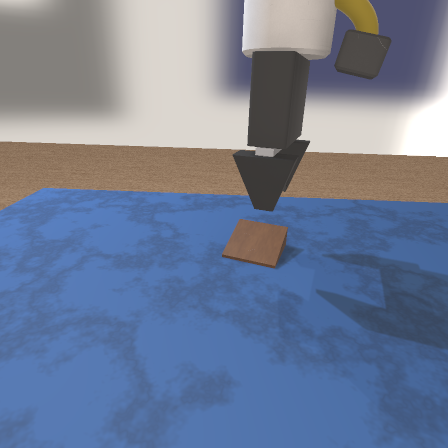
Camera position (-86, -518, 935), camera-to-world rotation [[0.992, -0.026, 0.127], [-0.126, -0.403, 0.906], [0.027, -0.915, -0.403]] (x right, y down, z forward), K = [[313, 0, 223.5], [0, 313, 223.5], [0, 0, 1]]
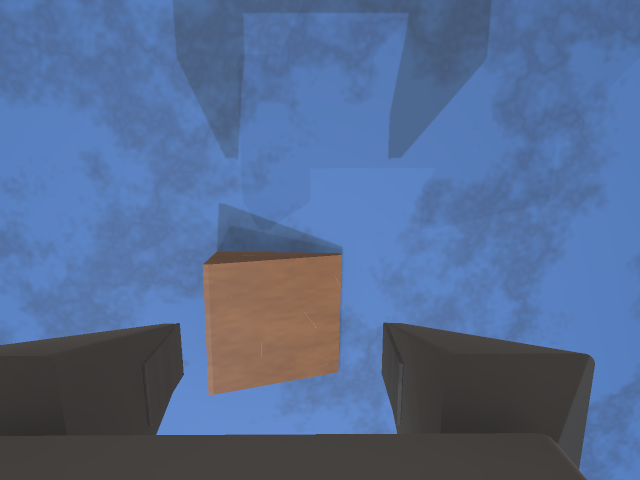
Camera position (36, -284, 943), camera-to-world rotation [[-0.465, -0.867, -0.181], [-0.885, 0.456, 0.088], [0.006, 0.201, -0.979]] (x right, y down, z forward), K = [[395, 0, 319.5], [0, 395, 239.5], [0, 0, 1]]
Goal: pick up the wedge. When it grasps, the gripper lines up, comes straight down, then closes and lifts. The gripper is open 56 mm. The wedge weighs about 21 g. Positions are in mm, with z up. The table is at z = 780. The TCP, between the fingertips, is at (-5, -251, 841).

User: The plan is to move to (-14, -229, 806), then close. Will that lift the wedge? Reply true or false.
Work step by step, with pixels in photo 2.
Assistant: Open fingertips: (174, 350) and (324, 349)
Their height above the table: 26 mm
Way in: clear.
Between the pads: nothing. They close 5 mm short of it.
Answer: false

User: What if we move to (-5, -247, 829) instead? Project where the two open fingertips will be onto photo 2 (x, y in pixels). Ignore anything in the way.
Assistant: (184, 338) and (366, 337)
